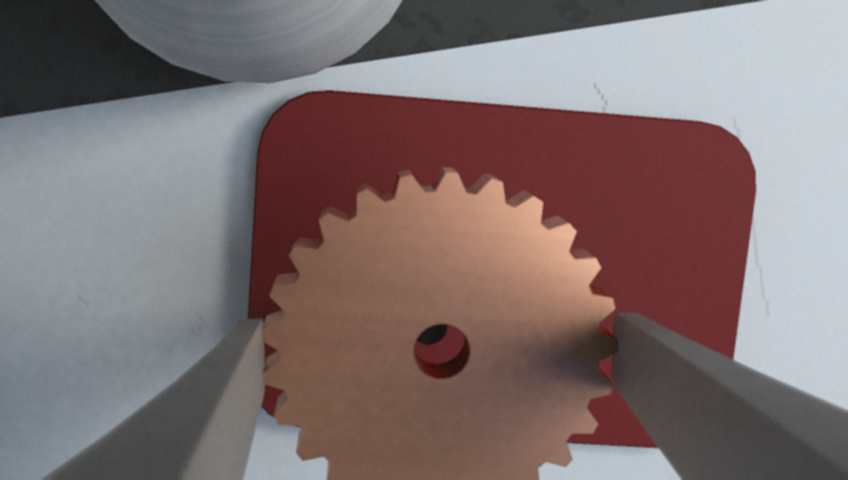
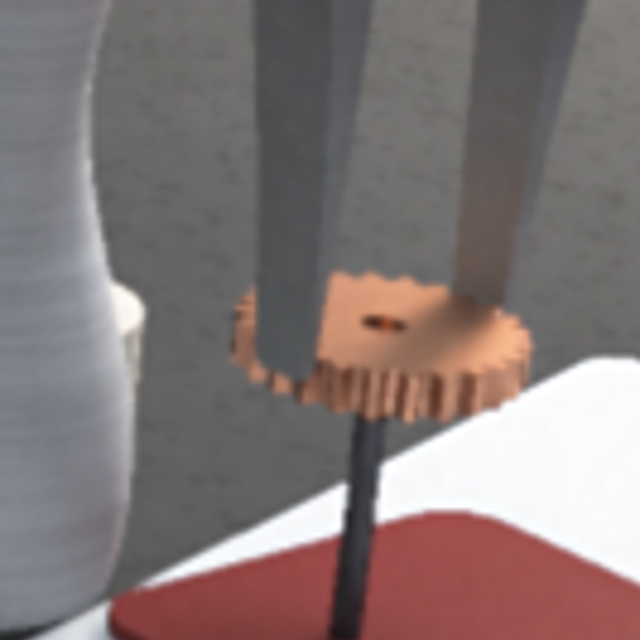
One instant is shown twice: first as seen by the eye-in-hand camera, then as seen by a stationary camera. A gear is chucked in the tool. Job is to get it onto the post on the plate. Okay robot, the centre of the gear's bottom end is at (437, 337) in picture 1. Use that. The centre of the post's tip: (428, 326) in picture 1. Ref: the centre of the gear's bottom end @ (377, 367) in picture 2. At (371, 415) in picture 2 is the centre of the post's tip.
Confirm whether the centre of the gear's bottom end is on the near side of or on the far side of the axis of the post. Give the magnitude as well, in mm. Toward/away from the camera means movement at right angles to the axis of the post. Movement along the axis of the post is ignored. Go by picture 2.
Far side, 0.7 mm

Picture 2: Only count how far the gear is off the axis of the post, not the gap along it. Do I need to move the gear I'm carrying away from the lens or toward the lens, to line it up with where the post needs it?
I need to move it toward the lens.
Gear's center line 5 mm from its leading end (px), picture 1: (440, 347)
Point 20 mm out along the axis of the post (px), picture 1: (440, 366)
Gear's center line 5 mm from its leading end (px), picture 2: (381, 336)
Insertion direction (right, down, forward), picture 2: [-0.09, 0.93, 0.35]
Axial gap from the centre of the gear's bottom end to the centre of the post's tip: 7.7 mm
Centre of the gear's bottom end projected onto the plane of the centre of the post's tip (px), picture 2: (372, 413)
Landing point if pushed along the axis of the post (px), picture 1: (432, 323)

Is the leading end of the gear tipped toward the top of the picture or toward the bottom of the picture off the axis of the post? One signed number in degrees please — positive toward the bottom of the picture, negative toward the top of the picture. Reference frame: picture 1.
0

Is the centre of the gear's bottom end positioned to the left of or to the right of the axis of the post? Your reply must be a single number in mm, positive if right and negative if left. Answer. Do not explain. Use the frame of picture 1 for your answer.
0.6
